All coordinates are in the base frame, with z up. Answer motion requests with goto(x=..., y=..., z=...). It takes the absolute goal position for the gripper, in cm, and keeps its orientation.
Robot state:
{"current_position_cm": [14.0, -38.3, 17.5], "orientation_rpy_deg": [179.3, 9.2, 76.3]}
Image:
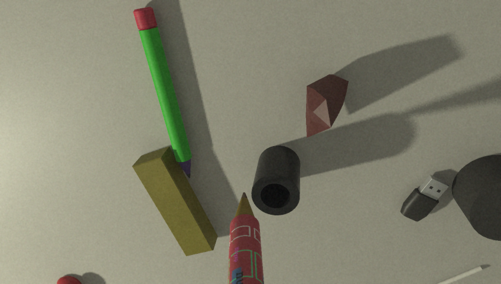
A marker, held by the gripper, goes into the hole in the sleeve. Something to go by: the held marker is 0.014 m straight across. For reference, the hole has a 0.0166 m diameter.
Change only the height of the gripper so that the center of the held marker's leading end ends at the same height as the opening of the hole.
goto(x=14.0, y=-38.3, z=16.9)
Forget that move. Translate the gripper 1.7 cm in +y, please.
goto(x=14.0, y=-36.6, z=17.5)
